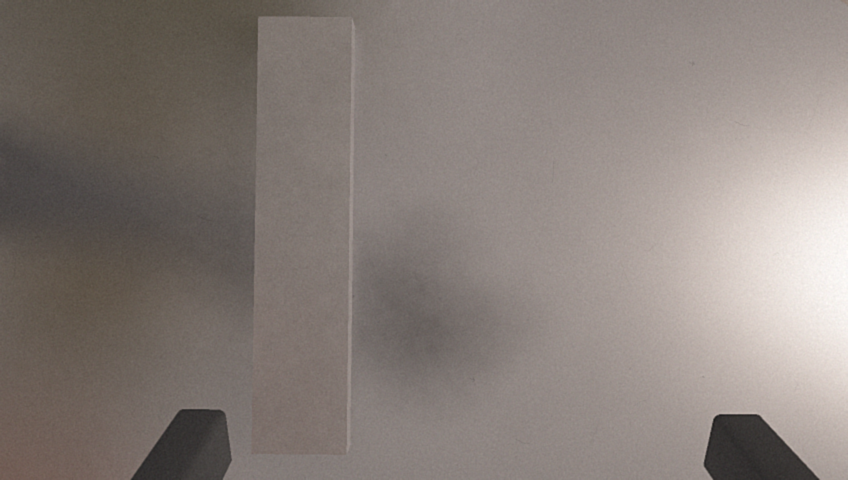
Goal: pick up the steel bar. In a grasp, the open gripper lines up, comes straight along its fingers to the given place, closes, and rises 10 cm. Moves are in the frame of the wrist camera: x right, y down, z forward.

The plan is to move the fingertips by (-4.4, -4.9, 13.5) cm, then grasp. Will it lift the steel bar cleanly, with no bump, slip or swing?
Yes.

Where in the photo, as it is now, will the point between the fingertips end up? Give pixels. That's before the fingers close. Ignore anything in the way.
(351, 228)

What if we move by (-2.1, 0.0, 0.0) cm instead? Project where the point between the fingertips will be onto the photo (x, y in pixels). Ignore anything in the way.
(372, 438)

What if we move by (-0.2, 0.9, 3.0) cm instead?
(451, 429)

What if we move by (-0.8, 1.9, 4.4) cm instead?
(429, 445)

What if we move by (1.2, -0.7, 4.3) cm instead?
(495, 360)
